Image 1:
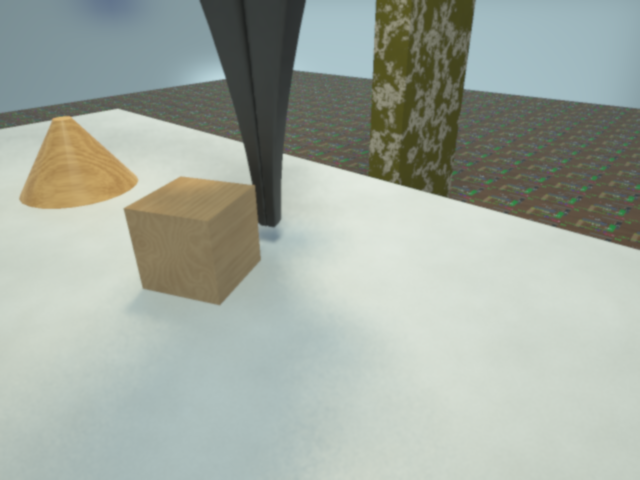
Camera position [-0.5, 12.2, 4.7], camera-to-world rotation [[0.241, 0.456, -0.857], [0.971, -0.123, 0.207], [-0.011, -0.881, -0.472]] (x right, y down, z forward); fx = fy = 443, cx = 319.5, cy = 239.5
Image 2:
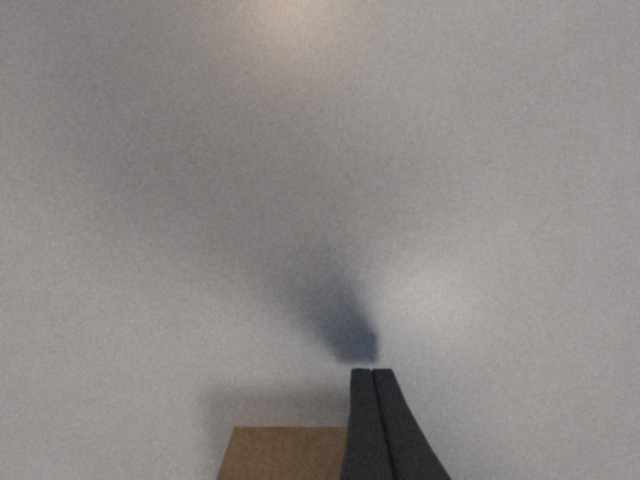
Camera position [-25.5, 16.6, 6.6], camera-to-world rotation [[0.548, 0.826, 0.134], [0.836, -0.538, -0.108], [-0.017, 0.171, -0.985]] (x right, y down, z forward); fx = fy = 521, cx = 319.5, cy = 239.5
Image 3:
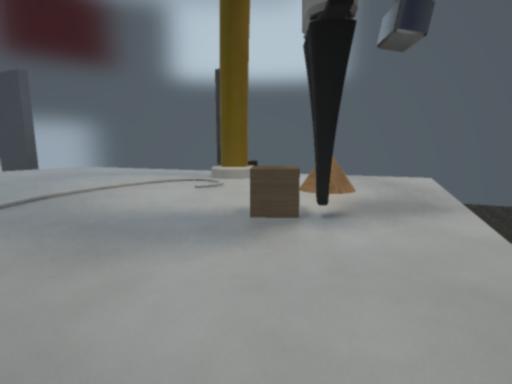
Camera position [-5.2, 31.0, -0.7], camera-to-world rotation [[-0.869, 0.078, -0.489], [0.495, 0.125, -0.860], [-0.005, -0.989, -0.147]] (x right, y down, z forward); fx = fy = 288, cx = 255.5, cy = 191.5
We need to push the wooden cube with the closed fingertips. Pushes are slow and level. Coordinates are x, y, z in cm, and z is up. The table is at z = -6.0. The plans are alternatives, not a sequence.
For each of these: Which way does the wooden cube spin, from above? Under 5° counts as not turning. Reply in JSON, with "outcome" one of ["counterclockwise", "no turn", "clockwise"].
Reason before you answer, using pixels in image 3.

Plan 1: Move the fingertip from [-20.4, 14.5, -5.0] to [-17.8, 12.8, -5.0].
Center of mass: [274, 190]
Path: [322, 204] to [282, 204]
Looking along the push, its line passes 1.6 cm left of the center of mass.
Pushing on the left turns it clockwise.
Answer: {"outcome": "clockwise"}

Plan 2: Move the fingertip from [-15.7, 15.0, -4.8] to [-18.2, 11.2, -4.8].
Center of mass: [274, 190]
Path: [274, 210] to [274, 199]
The line of the push goes through the center of mass.
That leaves almost no lever to turn it.
Answer: {"outcome": "no turn"}

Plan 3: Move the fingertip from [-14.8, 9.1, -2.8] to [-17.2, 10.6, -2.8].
Center of mass: [274, 190]
Path: [226, 174] to [260, 174]
The line of the push goes through the center of mass.
That leaves almost no lever to turn it.
Answer: {"outcome": "no turn"}

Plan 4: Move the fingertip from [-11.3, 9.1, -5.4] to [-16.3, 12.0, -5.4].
Center of mass: [274, 190]
Path: [186, 209] to [260, 209]
Looking along the push, its line passes 1.6 cm right of the center of mass.
Pushing on the right turns it counterclockwise.
Answer: {"outcome": "counterclockwise"}

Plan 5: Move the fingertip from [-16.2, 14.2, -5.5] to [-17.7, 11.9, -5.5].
Center of mass: [274, 190]
Path: [274, 216] to [274, 208]
The line of the push goes through the center of mass.
That leaves almost no lever to turn it.
Answer: {"outcome": "no turn"}
